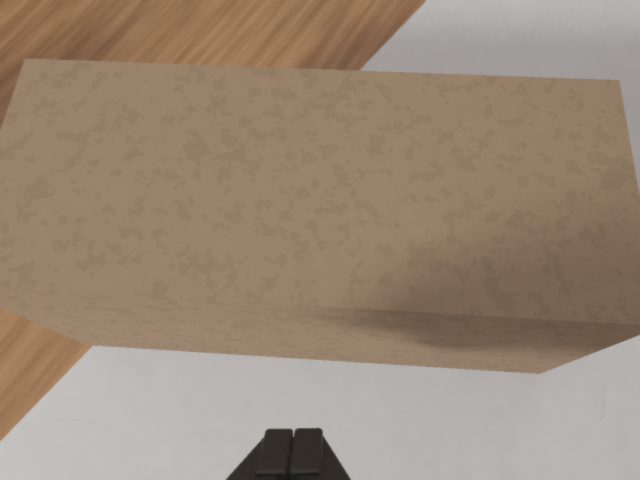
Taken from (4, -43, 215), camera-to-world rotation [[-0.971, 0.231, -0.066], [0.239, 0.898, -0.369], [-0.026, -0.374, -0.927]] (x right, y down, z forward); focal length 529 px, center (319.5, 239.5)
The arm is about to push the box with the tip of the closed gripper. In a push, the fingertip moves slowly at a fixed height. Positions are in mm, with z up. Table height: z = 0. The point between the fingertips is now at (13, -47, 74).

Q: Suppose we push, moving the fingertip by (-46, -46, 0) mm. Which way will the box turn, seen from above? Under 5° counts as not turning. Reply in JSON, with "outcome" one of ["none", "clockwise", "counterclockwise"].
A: {"outcome": "counterclockwise"}

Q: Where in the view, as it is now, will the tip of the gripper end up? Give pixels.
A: (416, 236)

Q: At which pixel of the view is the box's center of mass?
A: (310, 233)

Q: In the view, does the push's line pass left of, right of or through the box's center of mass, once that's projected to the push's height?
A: Right of it

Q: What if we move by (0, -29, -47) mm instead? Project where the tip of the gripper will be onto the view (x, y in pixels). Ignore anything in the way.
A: (286, 361)
